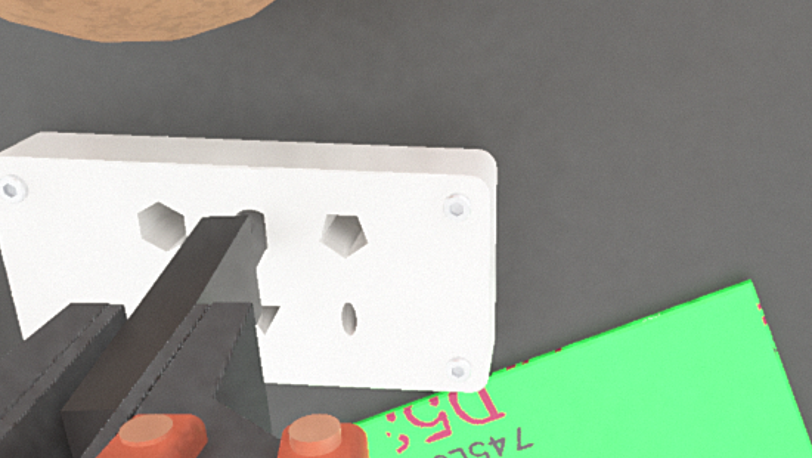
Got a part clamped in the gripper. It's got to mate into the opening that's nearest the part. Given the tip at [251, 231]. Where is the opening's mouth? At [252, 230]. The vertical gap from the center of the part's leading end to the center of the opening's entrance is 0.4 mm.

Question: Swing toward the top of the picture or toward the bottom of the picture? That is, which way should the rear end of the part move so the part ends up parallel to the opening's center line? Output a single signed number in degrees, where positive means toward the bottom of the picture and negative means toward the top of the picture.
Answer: 0
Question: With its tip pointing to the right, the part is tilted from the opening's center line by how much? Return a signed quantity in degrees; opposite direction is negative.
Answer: -6
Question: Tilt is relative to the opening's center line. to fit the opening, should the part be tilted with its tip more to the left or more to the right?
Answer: right
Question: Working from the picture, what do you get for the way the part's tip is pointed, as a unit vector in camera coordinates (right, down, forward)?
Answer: [-0.06, -0.45, 0.89]
